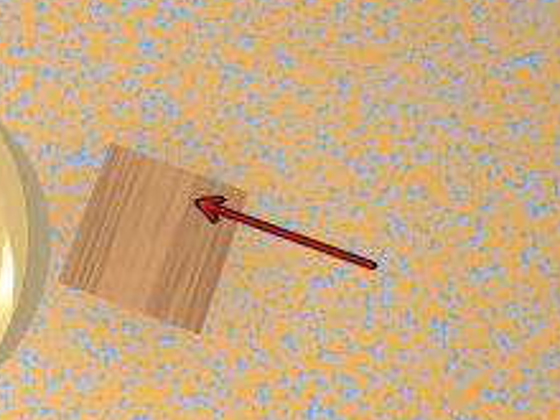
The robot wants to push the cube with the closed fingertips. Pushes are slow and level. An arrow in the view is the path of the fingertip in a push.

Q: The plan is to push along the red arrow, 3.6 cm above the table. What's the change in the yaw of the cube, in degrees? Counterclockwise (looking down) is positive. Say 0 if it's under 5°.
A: 31

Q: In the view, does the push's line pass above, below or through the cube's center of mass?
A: Above it

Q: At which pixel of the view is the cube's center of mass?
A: (155, 239)

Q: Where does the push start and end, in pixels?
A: From (373, 265) to (198, 202)
